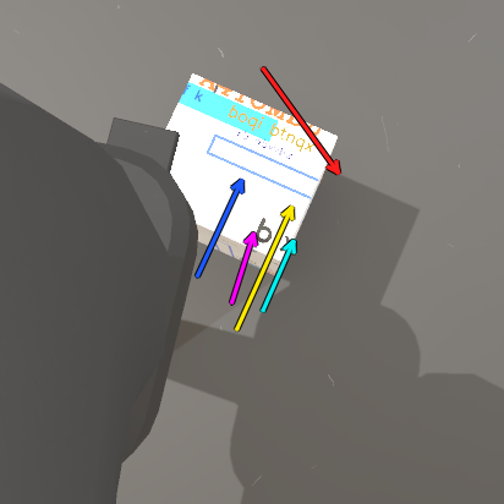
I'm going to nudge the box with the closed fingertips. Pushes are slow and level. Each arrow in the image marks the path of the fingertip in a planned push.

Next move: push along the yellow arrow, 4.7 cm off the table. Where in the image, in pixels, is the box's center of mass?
(239, 185)

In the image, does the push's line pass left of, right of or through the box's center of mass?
Right of it

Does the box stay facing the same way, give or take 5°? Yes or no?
No
